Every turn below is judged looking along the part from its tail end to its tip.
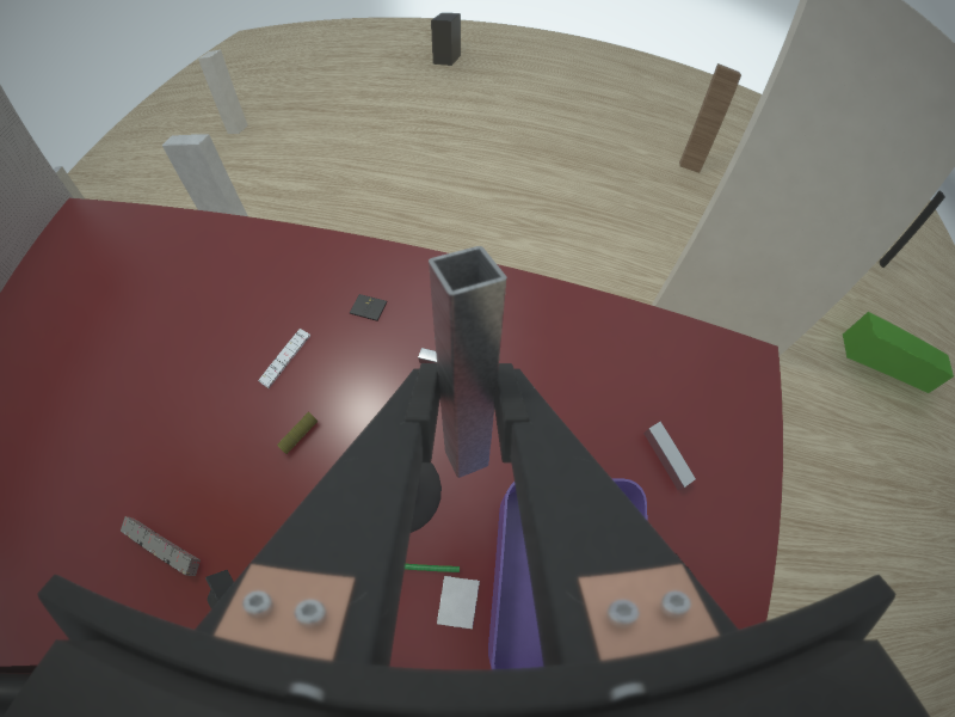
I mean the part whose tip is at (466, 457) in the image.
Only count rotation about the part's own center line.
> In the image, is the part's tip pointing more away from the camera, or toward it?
away

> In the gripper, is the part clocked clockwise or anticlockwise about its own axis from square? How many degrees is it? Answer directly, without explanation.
anticlockwise, 24 deg
